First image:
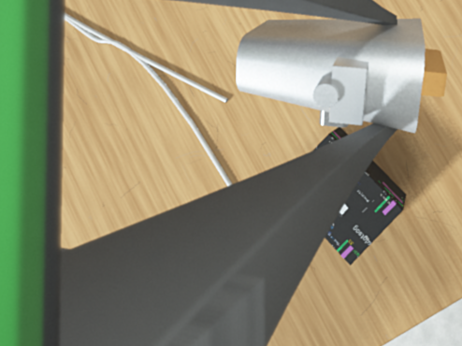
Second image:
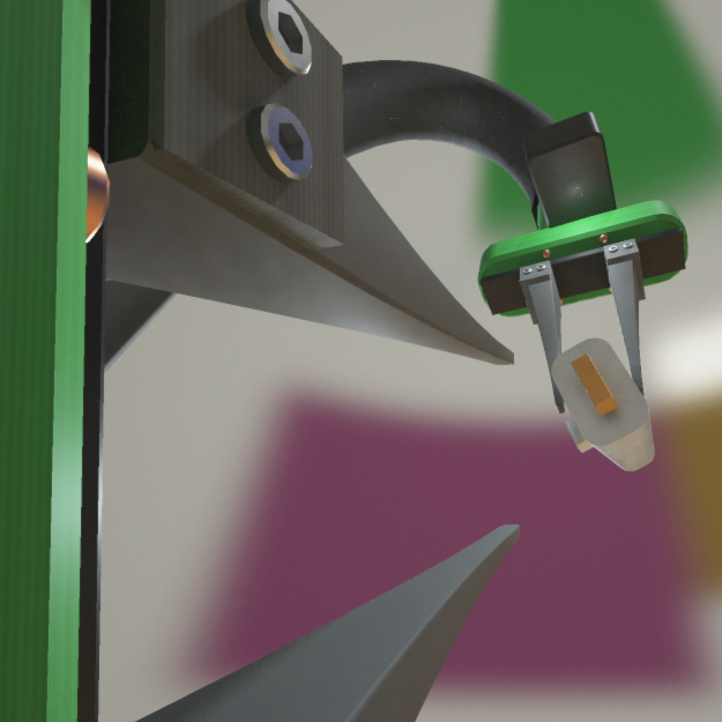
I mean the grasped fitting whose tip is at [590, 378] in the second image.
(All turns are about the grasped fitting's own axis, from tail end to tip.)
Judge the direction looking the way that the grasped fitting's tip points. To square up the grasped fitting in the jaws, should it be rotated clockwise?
No

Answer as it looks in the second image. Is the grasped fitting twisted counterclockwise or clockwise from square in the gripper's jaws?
Counterclockwise

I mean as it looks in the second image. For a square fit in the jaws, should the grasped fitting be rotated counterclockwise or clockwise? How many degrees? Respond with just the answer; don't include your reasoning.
17 degrees clockwise

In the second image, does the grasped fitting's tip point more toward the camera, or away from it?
Toward
